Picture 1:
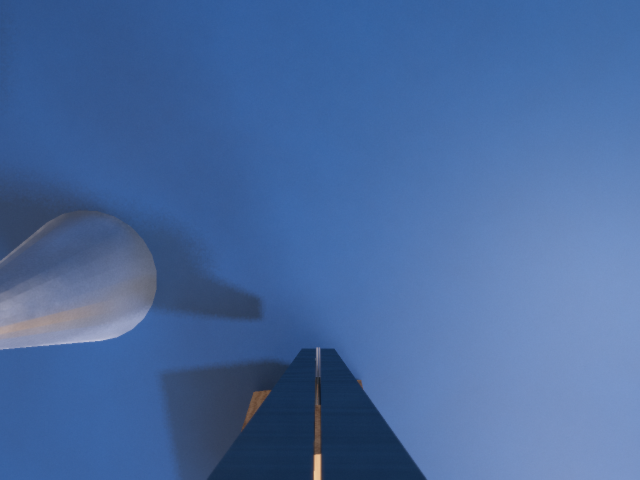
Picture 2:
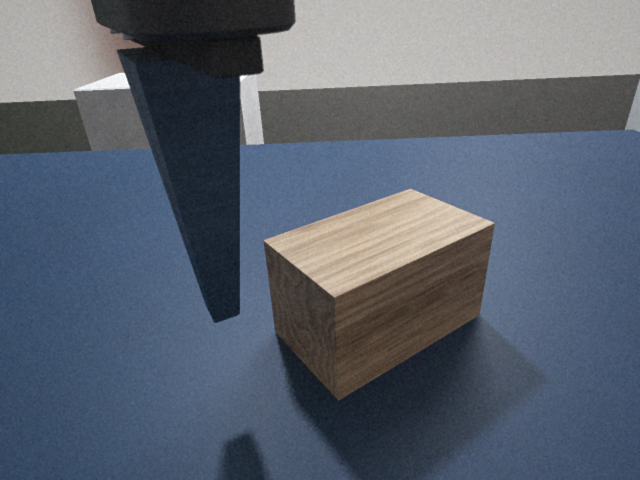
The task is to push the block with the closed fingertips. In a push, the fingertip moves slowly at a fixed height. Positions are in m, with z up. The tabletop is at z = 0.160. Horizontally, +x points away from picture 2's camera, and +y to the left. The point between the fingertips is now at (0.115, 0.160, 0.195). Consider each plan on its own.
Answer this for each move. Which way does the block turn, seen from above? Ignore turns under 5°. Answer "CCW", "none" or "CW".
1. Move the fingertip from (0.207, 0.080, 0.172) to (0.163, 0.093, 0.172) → CW
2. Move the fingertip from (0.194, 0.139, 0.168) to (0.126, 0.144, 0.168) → CCW
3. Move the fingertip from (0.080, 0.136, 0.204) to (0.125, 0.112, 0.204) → none
